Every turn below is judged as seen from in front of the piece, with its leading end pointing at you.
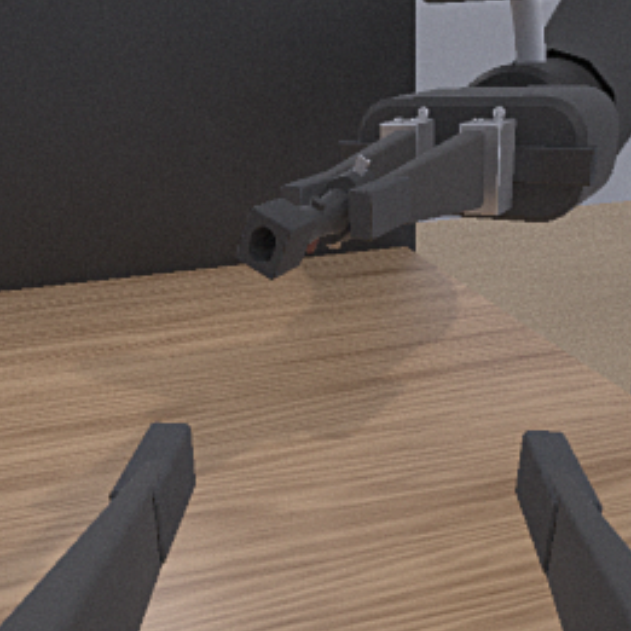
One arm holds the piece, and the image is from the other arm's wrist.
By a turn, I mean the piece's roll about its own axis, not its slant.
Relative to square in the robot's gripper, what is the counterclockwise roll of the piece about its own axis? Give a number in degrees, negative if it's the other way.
-26.3
